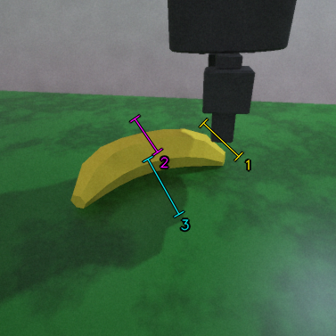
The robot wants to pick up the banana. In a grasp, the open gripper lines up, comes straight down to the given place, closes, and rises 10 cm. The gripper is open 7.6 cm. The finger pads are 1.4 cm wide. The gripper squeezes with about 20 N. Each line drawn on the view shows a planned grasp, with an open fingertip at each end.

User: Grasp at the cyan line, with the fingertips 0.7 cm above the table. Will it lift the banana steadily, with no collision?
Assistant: No.
